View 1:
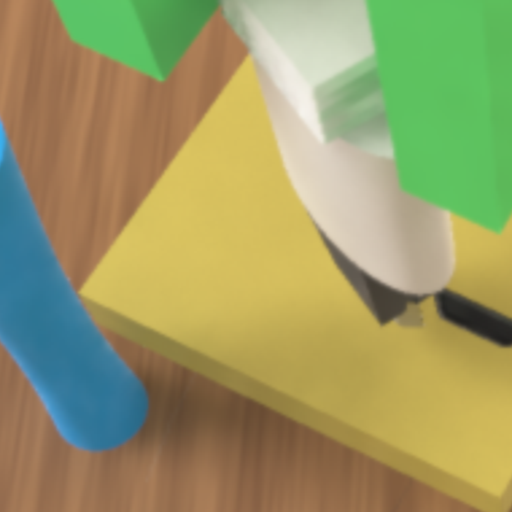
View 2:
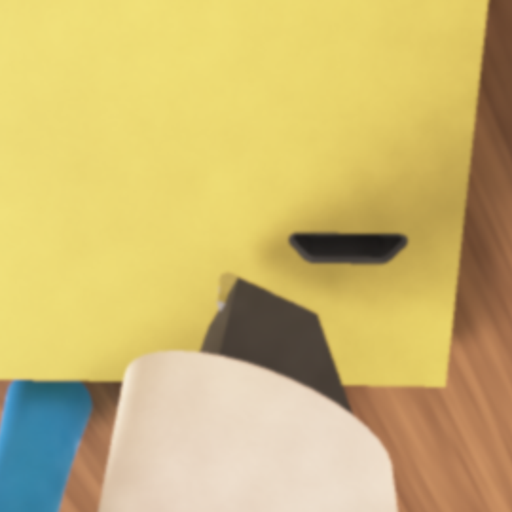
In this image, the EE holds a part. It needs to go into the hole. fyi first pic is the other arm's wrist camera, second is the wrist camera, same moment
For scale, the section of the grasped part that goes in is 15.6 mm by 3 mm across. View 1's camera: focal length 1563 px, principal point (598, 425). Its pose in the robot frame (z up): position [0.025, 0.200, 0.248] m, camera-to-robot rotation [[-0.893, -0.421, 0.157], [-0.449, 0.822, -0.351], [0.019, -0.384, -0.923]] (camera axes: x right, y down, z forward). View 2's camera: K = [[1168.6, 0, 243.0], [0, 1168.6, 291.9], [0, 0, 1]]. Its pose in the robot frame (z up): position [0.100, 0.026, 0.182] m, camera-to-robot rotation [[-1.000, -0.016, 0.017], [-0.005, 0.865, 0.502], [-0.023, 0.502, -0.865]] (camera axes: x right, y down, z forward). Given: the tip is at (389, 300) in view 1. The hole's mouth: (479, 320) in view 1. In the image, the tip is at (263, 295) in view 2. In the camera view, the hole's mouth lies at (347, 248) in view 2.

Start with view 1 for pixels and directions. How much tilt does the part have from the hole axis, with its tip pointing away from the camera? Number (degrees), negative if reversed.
0

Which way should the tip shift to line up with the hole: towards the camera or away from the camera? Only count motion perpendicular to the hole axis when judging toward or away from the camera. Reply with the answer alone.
Towards

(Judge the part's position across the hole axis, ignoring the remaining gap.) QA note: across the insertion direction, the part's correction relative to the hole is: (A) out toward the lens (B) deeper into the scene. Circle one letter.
A
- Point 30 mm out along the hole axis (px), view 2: (360, 358)
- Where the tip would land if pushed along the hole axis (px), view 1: (392, 315)
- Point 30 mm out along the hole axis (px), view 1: (468, 224)

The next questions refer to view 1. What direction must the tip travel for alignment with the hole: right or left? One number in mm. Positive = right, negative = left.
13.3

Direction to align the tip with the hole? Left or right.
Right
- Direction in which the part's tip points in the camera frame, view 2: [0.02, -0.50, 0.86]
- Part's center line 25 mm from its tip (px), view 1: (371, 218)

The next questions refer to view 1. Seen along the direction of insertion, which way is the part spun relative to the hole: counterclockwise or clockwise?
It's spun clockwise.

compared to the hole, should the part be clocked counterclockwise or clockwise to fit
counterclockwise
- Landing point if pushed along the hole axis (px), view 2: (263, 279)
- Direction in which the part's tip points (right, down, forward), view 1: [-0.02, 0.38, 0.92]
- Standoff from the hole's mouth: 5.0 mm
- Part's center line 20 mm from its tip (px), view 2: (261, 371)

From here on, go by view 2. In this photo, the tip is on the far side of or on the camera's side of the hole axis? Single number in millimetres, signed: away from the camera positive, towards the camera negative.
4.6

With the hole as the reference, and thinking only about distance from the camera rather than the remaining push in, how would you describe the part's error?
Further from the camera than the target

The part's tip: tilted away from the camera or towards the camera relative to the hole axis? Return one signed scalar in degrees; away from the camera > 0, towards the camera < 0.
0
